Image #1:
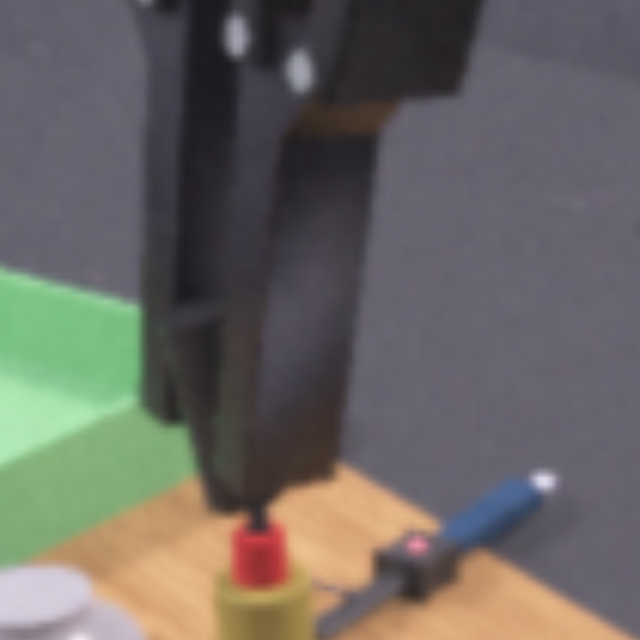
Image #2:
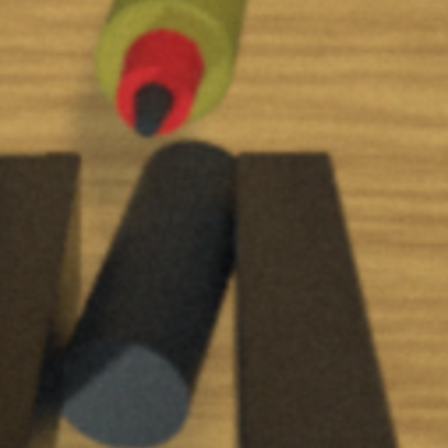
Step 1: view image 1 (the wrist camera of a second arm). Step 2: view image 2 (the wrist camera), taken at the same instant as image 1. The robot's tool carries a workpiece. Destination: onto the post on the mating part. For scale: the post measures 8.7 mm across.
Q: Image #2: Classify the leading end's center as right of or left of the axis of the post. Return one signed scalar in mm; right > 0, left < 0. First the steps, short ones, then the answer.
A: Leading end at [198, 187], post at [146, 126]
Gap along the axis ≈ 3.1 mm
Pushed straight on, it lands at [201, 171]
Its miss has a component of 64.1 px right
Scale that way ≈ 10.05 px/mm
Offset = 64.1 / 10.05 = 6.4 mm
Final answer: 6.4
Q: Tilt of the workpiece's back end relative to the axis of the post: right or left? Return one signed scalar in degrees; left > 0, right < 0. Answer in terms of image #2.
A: 5
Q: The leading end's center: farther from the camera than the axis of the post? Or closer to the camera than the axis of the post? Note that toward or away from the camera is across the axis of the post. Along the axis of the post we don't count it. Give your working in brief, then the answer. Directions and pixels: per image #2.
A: Image #2: leading end at [198, 187], post at [146, 126]
Image #1: leading end at [245, 500], post at [257, 498]
Let g be the gap along the axis, d the offset away from image #2's camera, and s the offset to the right in image #2
s ≈ 6.4 mm
In image #2 it looks 4.5 mm out along the axis: 0.49 g + 0.87 d - 0.03 s = 4.5
In image #1 it looks -0.2 mm out along the axis: 0.91 g - 0.12 d - 0.4 s = -0.2
Solving: g = 3.1 mm, d = 3.7 mm
Final answer: farther
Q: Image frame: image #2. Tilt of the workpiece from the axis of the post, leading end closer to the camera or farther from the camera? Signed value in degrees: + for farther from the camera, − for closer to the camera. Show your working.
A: If it were straight, the workpiece would be seen about 31° from end-on
It's seen about 39° from end-on
Its back end leans 39 - 31 = 8° farther from the camera, so its leading end points closer to the camera
Final answer: -8
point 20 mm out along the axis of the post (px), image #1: [249, 370]
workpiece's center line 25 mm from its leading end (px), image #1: [206, 334]
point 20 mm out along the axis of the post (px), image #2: [115, 236]
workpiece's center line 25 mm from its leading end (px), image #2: [131, 366]
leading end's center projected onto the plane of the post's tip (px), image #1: [246, 520]
